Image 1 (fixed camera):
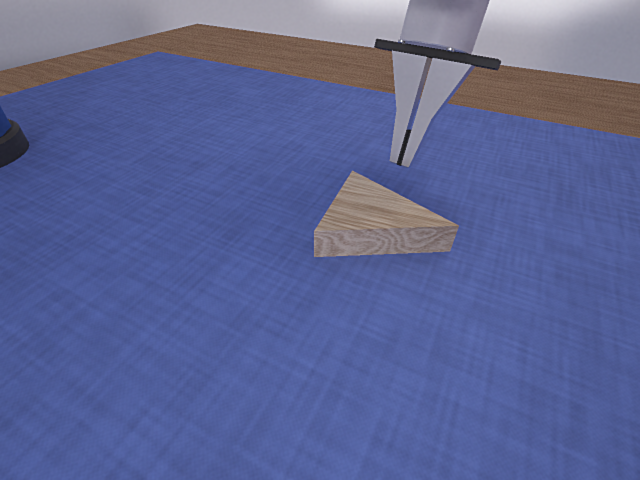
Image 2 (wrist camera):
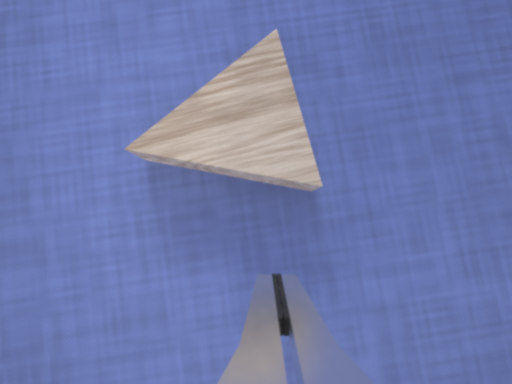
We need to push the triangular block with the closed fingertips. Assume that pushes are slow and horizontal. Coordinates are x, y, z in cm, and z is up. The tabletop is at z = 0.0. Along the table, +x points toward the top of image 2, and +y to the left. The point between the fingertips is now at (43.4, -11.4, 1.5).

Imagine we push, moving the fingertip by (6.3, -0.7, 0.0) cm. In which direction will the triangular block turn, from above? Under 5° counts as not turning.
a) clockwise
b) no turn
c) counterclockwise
c
